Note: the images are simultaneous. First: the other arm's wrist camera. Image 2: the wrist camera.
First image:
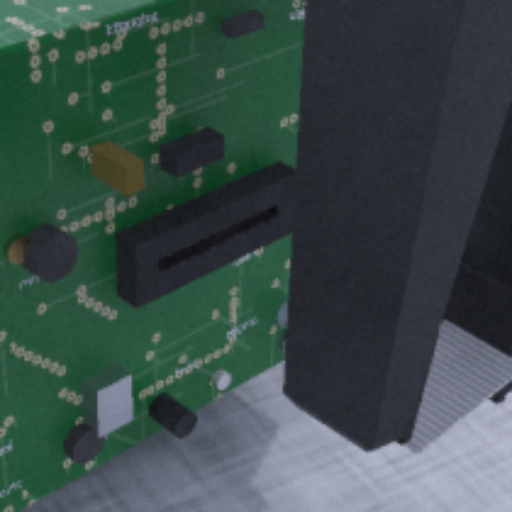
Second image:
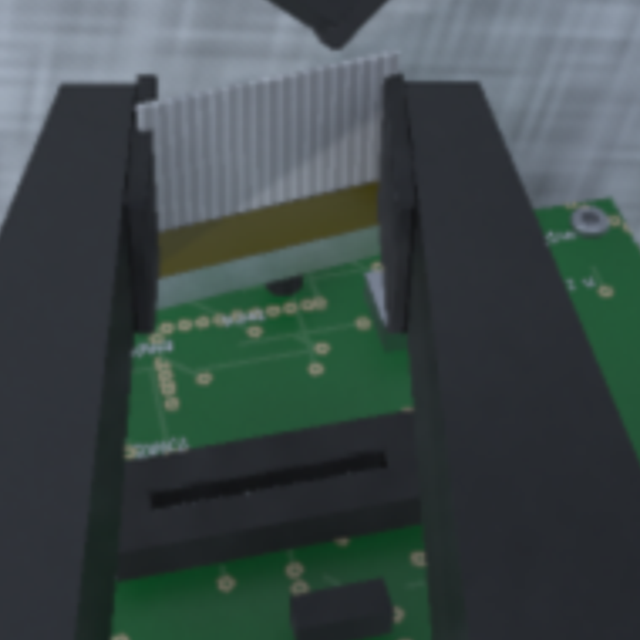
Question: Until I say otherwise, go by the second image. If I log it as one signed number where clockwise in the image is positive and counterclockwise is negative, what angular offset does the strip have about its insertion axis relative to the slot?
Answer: -6°

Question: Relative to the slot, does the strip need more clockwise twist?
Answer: Yes.

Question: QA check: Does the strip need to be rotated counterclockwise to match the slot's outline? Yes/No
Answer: No

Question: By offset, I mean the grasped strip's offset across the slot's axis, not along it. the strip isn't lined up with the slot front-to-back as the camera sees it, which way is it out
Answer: back, away from the camera

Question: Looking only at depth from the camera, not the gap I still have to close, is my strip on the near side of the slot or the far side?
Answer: It's on the far side.

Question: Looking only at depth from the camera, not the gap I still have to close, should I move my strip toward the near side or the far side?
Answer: Toward the near side.

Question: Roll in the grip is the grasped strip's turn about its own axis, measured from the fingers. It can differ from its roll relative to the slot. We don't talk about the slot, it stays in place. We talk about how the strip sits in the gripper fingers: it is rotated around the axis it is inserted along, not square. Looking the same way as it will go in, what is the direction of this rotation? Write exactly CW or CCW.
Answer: CCW
